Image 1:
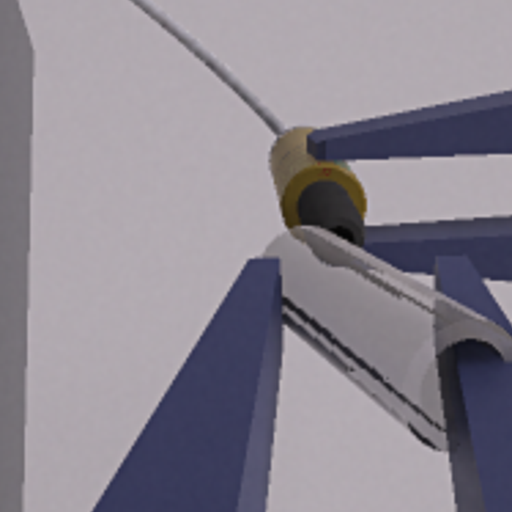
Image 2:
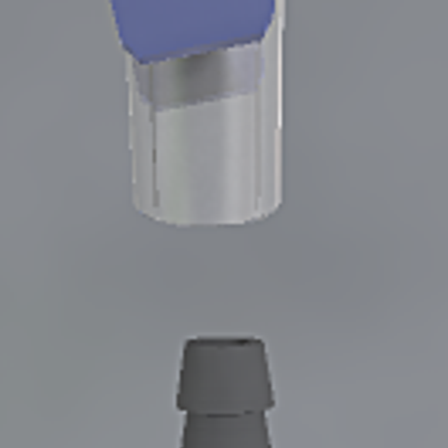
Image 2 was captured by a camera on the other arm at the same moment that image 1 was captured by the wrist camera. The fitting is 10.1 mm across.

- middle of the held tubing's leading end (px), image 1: [303, 274]
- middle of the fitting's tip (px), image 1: [339, 241]
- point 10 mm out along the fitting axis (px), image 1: [346, 257]
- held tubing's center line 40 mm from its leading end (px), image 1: [426, 360]
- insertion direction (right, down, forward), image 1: [-0.12, -0.27, 0.96]
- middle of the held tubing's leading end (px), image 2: [207, 203]
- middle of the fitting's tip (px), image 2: [224, 341]
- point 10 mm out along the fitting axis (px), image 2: [222, 236]
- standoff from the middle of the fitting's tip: 13 mm
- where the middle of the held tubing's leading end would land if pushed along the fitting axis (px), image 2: [209, 333]
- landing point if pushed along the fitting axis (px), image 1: [297, 252]

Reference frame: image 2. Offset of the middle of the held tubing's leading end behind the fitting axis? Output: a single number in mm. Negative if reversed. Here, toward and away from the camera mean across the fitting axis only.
7

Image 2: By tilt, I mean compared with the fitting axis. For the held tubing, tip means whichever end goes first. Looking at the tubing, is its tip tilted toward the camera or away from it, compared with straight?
away

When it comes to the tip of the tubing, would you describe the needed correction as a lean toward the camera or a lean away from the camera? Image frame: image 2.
Toward

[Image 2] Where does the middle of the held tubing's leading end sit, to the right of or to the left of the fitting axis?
left

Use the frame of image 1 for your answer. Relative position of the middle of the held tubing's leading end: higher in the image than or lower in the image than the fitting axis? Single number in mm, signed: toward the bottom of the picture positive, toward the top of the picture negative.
2

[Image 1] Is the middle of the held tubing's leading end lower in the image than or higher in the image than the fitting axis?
lower
